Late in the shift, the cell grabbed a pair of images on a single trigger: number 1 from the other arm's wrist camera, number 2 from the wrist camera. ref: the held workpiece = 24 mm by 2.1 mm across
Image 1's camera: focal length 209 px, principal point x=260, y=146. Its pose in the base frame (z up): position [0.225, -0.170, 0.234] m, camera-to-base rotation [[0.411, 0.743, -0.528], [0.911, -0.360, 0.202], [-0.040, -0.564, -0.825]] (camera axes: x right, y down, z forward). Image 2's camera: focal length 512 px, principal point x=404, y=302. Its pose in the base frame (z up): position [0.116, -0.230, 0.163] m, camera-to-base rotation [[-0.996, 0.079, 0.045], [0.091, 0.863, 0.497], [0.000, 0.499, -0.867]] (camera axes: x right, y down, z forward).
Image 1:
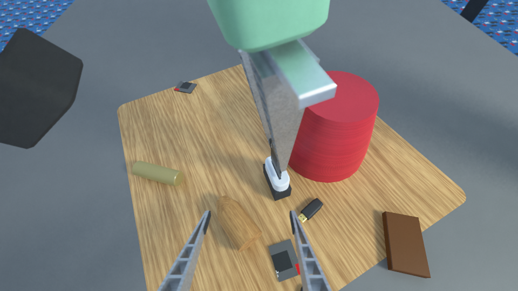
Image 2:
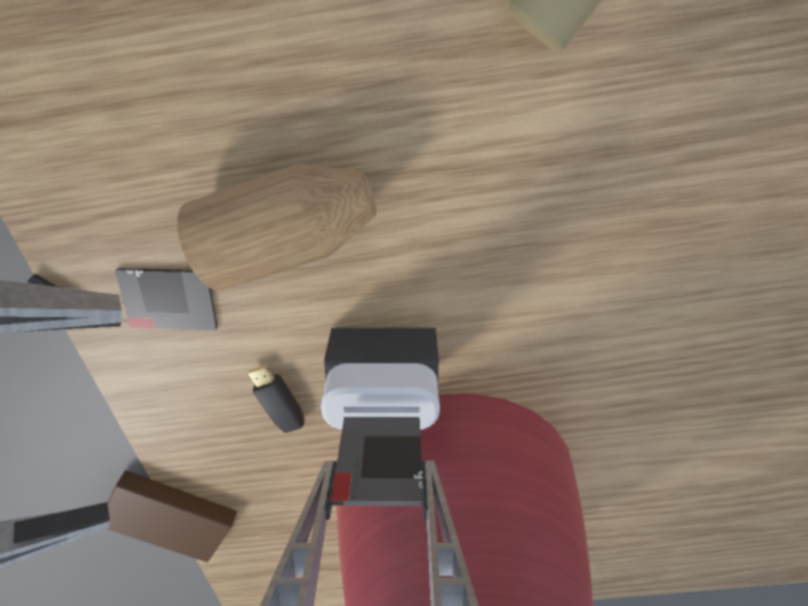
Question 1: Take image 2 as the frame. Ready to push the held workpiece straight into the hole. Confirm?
Yes. It's lined up and straight, so slide it straight in.
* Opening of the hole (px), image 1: x=275, y=169
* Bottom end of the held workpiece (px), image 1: x=275, y=167
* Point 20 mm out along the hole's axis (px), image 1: x=276, y=159
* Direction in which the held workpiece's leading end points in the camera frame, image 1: [0.04, 0.56, 0.83]
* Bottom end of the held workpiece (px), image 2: x=381, y=418
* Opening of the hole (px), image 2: x=381, y=409
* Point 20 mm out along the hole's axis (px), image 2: x=379, y=456
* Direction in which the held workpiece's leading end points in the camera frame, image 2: [0.00, -0.50, 0.87]
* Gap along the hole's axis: 4.1 mm
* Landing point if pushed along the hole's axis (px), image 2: x=382, y=409
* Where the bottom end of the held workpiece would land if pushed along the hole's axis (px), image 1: x=275, y=169
